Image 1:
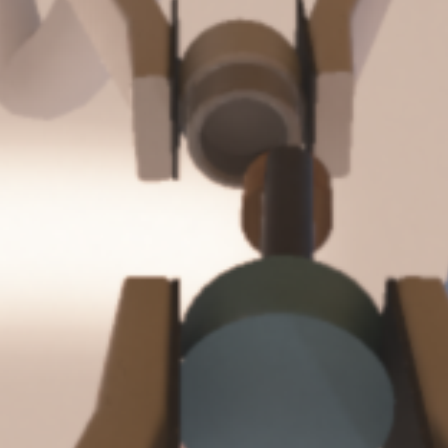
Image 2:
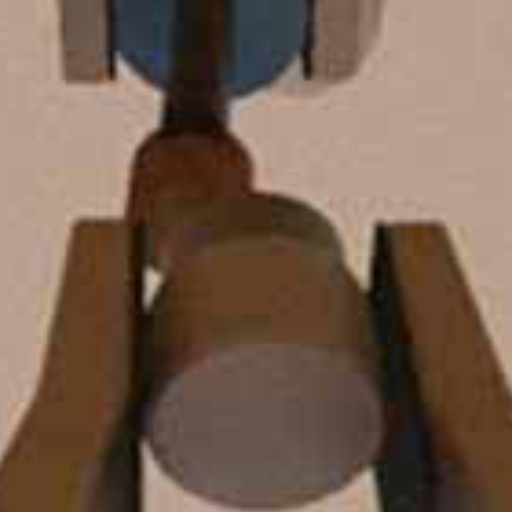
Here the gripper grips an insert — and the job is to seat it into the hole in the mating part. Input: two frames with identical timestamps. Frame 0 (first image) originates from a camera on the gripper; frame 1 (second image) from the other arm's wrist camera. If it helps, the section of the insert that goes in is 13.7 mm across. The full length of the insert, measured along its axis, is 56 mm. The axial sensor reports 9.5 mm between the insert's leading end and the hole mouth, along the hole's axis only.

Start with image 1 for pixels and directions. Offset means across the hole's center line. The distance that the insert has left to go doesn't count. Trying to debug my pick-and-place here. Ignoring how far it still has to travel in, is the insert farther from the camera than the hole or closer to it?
Farther
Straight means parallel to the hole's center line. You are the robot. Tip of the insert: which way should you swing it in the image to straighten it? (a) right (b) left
b
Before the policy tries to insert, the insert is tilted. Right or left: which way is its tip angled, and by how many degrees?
Right, 4.0 degrees
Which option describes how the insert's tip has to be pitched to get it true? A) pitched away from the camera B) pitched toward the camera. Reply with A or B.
B
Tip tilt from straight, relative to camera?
3.8° away from the camera.
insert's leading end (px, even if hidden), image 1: (287, 186)
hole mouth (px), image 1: (244, 140)
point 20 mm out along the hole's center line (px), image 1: (248, 205)
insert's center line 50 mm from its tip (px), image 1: (281, 376)
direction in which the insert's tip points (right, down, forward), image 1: [0.07, -0.54, 0.84]
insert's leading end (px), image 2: (186, 233)
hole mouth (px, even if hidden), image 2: (252, 265)
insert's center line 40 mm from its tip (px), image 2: (205, 33)
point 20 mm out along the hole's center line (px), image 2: (243, 156)
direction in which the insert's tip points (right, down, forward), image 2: [-0.06, 0.64, -0.77]
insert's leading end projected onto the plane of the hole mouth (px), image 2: (188, 288)
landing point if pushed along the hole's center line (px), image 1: (283, 156)
